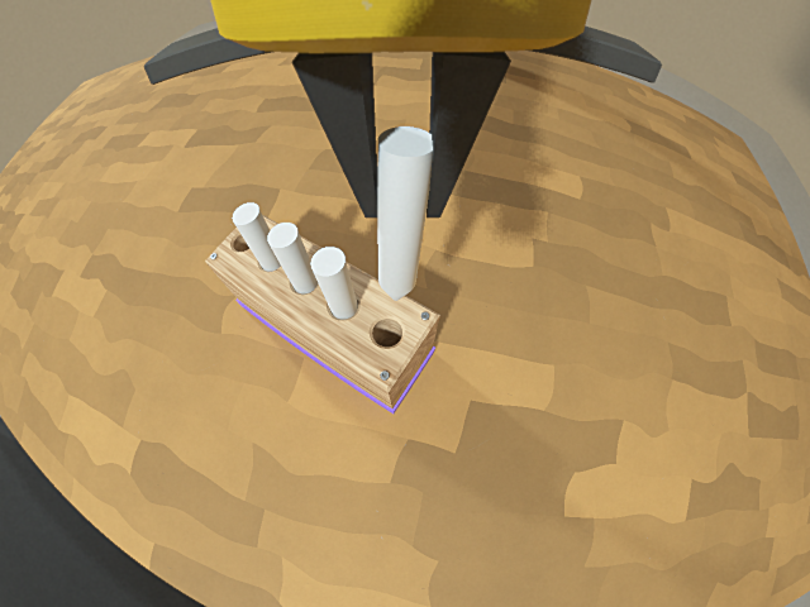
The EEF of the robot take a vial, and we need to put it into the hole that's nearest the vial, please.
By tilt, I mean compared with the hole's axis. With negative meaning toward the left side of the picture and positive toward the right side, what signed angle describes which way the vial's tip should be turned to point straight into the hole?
+4°
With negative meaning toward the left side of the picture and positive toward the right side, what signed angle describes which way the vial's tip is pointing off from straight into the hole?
-4°
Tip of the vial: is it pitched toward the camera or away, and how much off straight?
Toward, 4°
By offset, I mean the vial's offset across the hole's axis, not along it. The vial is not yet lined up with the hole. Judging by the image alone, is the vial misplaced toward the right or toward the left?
Toward the right
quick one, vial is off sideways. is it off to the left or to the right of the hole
to the right
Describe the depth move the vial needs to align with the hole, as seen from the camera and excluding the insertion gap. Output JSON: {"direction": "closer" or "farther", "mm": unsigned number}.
{"direction": "closer", "mm": 3}
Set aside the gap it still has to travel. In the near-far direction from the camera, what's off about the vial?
It's too far from the camera.
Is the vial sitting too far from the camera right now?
Yes
